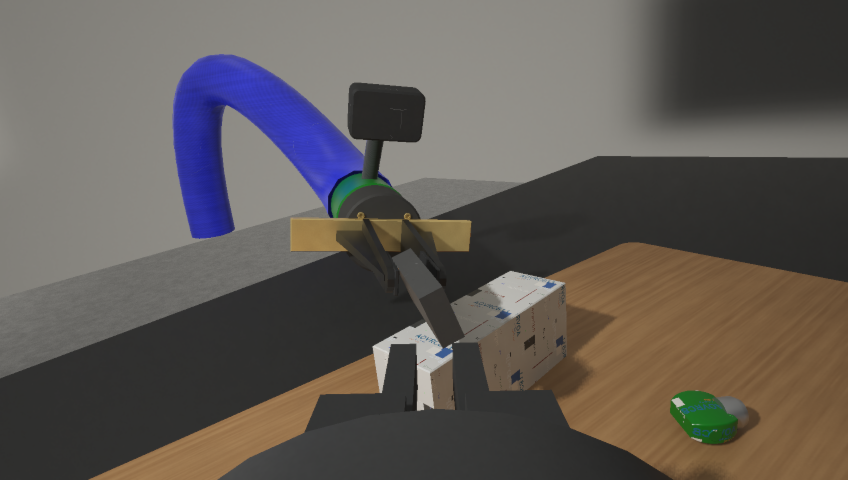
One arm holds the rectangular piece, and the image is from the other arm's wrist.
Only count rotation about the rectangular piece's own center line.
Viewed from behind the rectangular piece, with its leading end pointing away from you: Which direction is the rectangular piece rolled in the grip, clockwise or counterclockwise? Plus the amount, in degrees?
28 deg clockwise
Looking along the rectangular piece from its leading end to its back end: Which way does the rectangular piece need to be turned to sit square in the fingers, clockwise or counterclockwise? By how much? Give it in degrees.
28 deg clockwise
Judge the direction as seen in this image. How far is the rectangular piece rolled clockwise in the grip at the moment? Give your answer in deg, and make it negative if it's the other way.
-28
